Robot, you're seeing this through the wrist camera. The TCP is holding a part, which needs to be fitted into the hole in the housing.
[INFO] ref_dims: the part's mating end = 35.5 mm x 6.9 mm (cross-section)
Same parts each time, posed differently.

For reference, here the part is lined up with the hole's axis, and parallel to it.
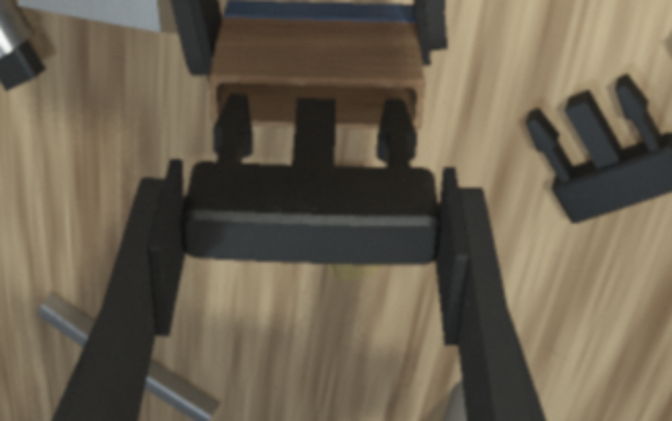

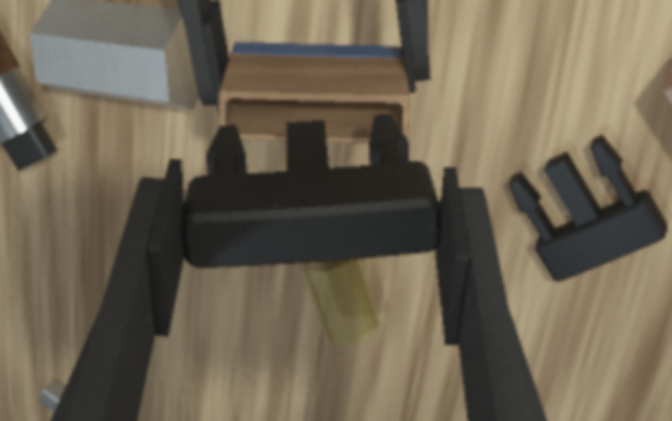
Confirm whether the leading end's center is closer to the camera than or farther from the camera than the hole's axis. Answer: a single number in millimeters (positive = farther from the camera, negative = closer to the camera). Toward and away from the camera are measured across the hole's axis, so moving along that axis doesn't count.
-6.9

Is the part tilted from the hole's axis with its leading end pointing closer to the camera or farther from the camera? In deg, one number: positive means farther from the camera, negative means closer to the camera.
0
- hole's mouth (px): [314, 119]

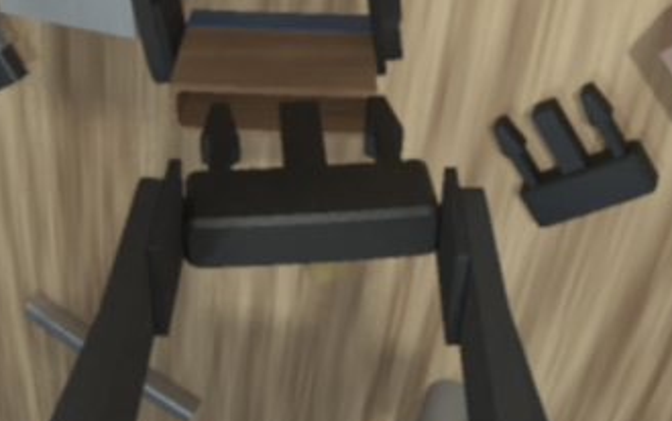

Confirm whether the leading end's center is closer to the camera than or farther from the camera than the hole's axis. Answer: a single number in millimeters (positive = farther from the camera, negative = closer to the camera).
-4.7

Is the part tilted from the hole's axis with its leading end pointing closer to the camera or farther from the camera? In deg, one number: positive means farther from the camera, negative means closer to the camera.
2
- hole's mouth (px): [272, 112]

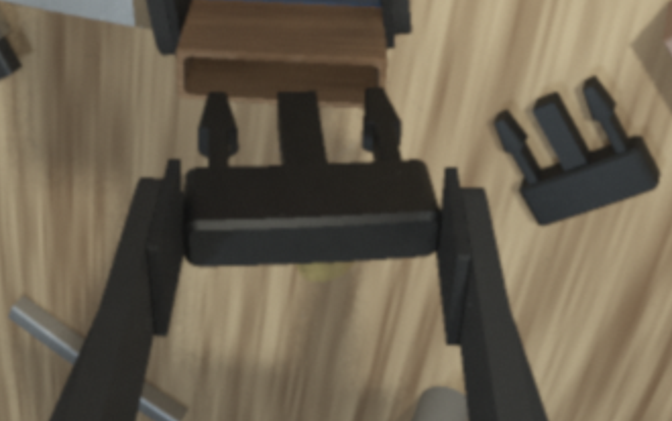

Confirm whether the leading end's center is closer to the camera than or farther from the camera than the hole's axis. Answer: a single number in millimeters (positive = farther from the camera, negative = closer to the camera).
0.4

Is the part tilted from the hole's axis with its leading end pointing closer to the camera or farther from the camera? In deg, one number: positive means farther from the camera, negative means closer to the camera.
-5
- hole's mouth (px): [280, 80]

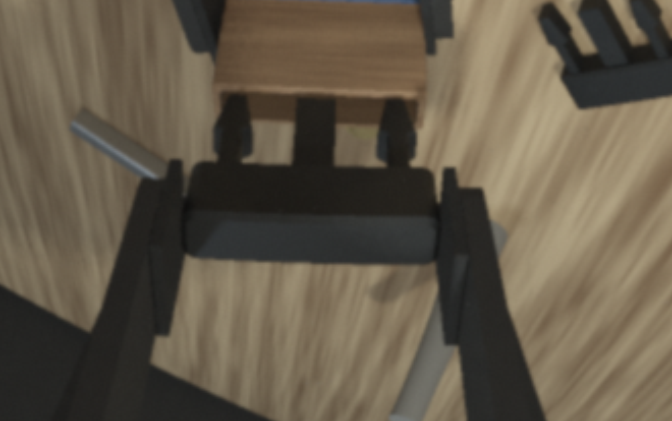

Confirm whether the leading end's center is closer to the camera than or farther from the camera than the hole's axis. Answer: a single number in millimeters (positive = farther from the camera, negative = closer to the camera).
-2.9

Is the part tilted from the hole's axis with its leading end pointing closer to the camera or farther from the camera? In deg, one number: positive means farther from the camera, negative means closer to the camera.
18
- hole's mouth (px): [318, 109]

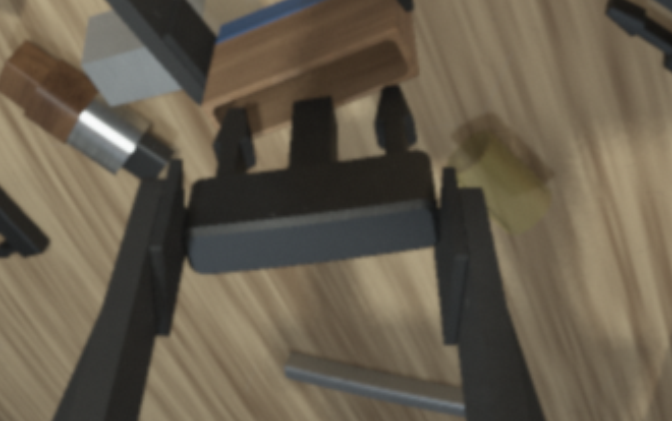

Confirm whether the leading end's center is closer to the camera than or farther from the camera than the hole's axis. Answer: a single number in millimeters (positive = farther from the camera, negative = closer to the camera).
3.2

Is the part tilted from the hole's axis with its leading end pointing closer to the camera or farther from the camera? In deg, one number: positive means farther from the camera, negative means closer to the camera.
0
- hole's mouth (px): [309, 92]

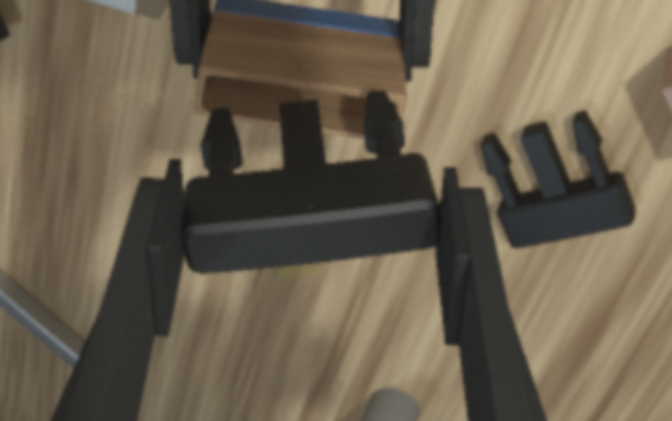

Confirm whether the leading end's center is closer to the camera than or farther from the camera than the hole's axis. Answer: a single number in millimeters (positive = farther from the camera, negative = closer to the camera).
-2.5

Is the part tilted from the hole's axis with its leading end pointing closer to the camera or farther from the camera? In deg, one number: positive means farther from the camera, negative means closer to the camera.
1
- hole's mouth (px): [299, 107]

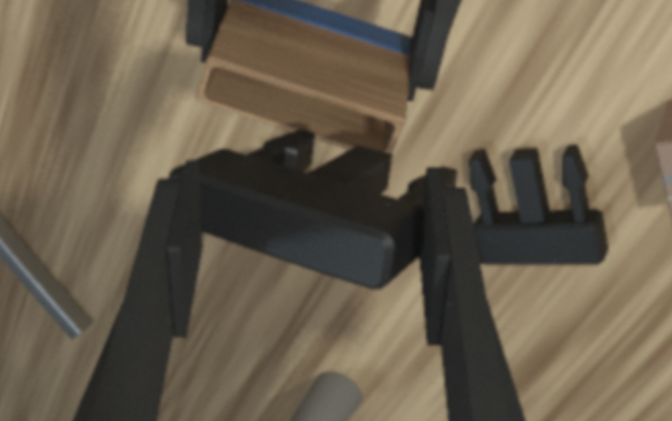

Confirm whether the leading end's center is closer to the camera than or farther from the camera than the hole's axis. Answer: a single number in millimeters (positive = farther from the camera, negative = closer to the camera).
1.2

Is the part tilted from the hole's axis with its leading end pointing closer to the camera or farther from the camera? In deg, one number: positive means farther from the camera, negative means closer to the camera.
17
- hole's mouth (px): [299, 111]
